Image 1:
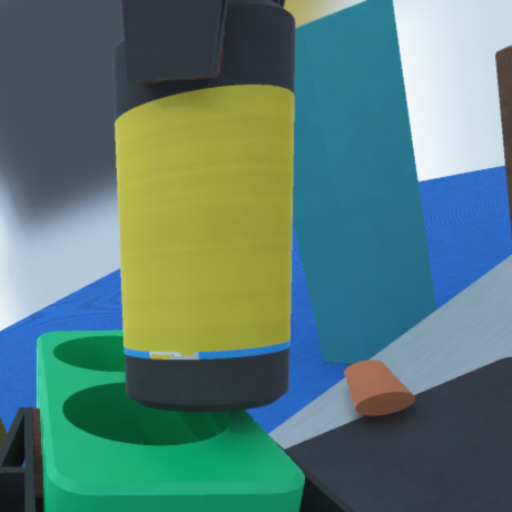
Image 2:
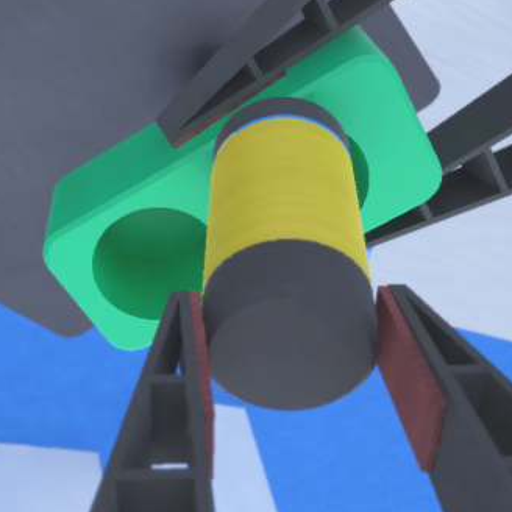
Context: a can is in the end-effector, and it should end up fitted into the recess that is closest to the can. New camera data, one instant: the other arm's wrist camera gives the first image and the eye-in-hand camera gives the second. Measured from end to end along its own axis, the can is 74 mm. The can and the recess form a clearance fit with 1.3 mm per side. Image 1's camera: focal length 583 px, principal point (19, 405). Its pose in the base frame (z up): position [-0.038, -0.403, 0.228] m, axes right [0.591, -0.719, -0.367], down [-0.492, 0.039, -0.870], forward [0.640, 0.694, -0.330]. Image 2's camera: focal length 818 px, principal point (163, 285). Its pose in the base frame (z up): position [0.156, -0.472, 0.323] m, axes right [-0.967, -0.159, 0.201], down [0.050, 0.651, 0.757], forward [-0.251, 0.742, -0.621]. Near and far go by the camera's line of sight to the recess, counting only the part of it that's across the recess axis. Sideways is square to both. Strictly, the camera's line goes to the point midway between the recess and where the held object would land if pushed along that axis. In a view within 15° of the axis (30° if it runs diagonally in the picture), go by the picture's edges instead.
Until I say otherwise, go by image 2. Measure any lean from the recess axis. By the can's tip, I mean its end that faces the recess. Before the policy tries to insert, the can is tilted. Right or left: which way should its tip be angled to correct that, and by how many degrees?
Left, 10 degrees

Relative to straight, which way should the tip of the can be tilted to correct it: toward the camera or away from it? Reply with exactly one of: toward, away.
away

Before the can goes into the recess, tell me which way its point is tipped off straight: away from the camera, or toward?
Toward

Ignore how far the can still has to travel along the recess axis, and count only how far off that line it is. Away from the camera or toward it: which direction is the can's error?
Toward the camera.

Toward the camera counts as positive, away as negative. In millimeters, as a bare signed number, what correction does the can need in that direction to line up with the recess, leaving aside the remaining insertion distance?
-13.1

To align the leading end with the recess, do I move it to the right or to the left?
right
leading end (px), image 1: (204, 396)
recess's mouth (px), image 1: (144, 409)
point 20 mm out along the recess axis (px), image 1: (150, 323)
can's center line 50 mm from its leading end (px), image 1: (201, 161)
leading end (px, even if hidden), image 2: (280, 153)
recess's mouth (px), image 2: (300, 187)
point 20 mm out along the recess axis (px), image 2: (314, 222)
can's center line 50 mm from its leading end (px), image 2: (285, 277)
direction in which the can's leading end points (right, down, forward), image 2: [0.09, -0.65, 0.76]
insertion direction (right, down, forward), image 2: [-0.03, -0.53, 0.84]
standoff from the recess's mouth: 3.0 mm
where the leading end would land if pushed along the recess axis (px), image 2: (278, 149)
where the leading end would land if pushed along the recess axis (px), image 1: (202, 409)

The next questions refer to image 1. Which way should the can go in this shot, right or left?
It should go left.

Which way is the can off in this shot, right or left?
It's off to the right.
